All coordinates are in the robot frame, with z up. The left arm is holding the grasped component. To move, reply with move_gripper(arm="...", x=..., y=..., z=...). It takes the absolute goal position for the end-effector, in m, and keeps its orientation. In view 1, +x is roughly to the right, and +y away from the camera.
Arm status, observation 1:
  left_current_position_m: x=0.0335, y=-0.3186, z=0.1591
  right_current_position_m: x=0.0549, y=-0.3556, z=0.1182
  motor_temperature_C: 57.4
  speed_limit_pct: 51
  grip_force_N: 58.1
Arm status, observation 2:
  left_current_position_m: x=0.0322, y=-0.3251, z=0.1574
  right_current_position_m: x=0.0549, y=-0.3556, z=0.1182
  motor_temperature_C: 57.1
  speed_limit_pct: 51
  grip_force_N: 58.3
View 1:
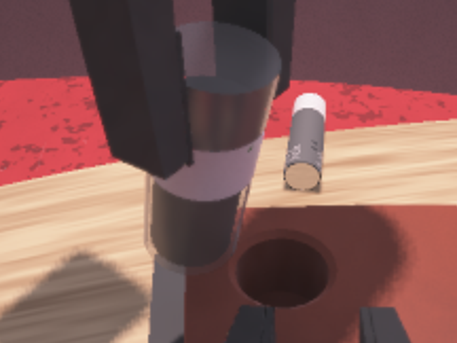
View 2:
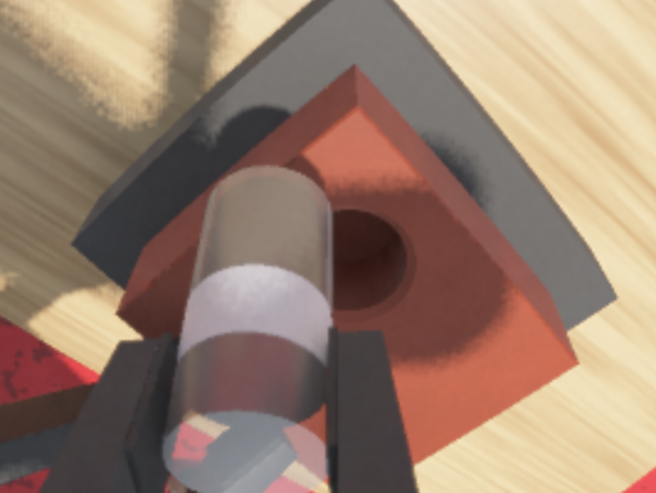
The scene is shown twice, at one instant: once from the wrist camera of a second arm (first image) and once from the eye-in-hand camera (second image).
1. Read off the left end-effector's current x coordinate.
0.0322
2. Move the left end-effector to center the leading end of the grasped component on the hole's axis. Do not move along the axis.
move_gripper(arm="left", x=0.0569, y=-0.3256, z=0.1574)
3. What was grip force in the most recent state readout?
58.3 N
